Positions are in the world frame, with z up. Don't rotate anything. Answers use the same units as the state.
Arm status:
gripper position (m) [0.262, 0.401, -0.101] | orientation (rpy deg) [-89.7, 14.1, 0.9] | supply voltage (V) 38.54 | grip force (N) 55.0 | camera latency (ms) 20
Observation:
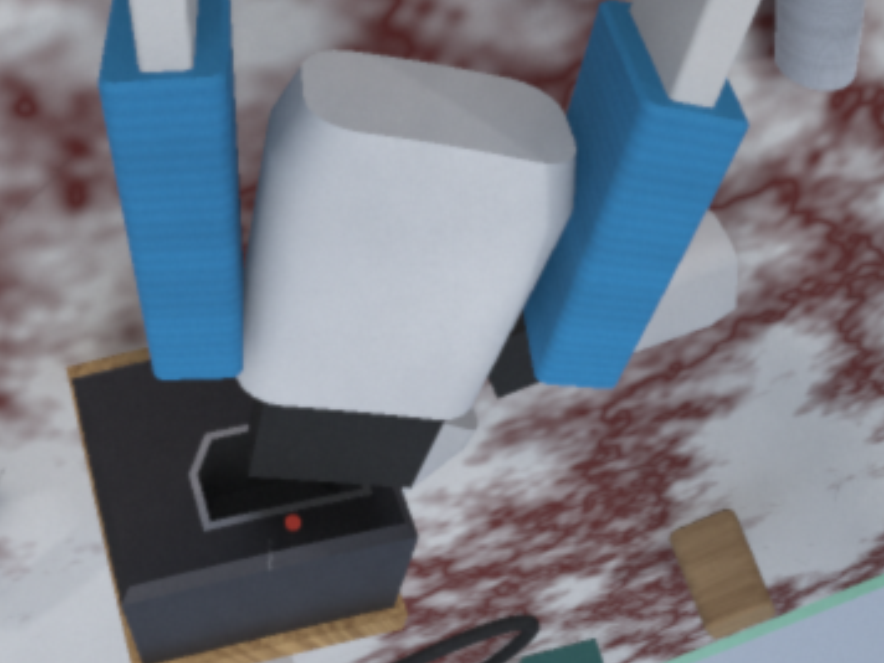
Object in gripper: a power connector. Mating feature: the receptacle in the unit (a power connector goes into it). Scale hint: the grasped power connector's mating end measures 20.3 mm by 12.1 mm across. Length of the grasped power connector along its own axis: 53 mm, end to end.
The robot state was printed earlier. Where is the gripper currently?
[0.262, 0.401, -0.101]

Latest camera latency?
20 ms

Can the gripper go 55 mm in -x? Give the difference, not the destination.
[-0.055, 0.000, 0.000]
